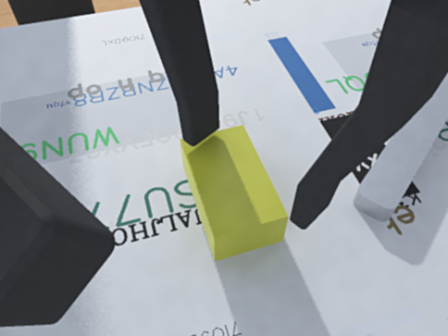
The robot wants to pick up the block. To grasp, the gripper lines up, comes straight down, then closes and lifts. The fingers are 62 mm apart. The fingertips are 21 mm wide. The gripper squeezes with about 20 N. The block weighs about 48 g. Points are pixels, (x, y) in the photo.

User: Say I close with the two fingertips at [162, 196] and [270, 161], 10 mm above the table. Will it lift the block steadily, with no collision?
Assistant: Yes
